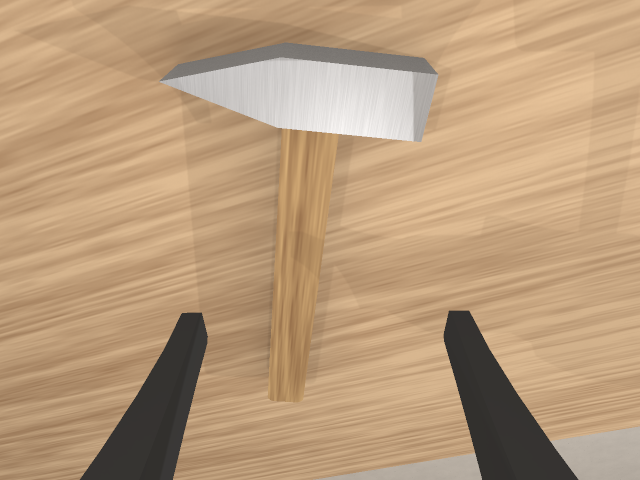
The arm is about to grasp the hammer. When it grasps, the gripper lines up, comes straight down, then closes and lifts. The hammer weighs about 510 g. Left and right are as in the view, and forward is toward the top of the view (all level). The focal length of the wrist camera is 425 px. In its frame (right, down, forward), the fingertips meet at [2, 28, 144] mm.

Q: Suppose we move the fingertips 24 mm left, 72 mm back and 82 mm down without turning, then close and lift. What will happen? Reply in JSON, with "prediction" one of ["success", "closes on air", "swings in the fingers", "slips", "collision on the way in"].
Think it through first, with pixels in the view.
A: Open fingertips: [213, 306] and [351, 304]
Their height above the table: 9 mm
Way in: clear.
The fingers overlap it by 11 mm from their tips.
Width at the pads: 26 mm
Once gripped, the pads press on it about 10° from head-on.
Weight: about 510 g
Center of mass: [319, 117], 117 mm horizontally from the middle of where it's gripped
That's more twist than the pads can resist.
Answer: {"prediction": "swings in the fingers"}
